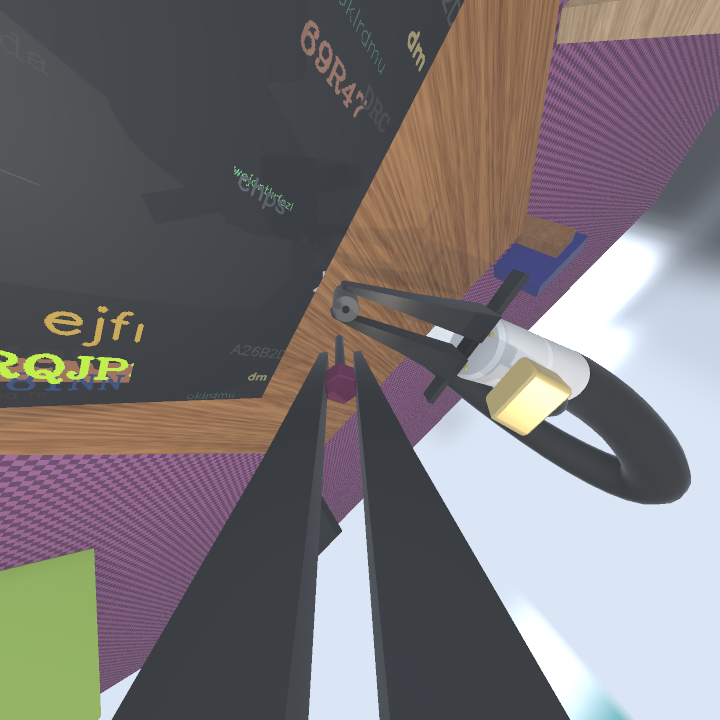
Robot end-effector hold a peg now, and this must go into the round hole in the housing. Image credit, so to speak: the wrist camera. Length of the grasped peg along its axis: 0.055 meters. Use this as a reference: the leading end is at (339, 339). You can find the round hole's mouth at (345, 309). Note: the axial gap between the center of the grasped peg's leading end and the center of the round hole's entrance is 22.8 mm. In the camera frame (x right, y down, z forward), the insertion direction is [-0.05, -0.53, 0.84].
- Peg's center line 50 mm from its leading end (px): (341, 383)
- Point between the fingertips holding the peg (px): (341, 360)
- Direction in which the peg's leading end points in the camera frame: [-0.07, -0.45, 0.89]
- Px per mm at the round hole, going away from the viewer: 1.5
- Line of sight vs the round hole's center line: 20°
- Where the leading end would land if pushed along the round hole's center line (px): (339, 323)
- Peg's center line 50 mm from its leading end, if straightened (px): (338, 393)
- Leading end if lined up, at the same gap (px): (346, 323)
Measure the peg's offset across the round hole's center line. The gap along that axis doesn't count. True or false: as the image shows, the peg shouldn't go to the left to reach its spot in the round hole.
True
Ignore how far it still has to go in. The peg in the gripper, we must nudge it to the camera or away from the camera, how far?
To the camera, 9.5 mm.
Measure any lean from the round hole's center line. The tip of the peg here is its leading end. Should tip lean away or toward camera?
toward
